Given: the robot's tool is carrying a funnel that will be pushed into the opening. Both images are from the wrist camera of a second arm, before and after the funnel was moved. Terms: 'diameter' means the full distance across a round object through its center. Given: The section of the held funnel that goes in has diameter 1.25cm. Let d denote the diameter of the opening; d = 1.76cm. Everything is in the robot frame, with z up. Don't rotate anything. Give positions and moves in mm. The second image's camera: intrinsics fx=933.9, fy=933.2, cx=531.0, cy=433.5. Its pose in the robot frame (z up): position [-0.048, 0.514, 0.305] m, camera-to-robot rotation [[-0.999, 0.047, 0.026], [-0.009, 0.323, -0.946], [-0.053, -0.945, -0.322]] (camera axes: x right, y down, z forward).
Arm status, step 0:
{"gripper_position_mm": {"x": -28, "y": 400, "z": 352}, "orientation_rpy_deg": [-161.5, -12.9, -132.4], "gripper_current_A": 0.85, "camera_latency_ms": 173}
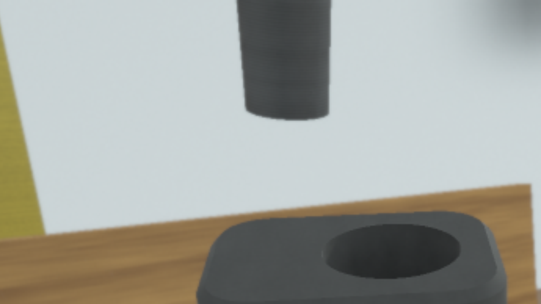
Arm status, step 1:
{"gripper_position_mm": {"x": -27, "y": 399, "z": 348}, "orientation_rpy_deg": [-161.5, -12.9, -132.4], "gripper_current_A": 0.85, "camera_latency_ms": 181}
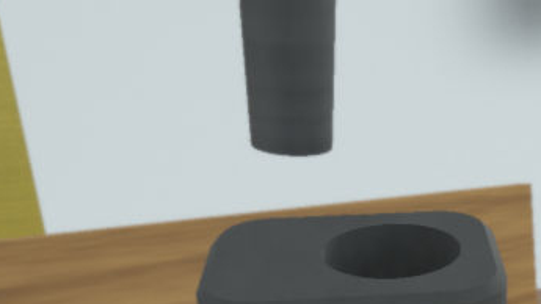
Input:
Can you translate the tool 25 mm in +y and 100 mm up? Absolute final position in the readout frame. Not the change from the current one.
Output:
{"x": -27, "y": 424, "z": 448}
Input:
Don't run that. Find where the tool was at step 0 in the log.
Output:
{"x": -28, "y": 400, "z": 352}
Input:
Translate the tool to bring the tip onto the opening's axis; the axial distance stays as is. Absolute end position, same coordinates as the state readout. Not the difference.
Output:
{"x": -39, "y": 404, "z": 346}
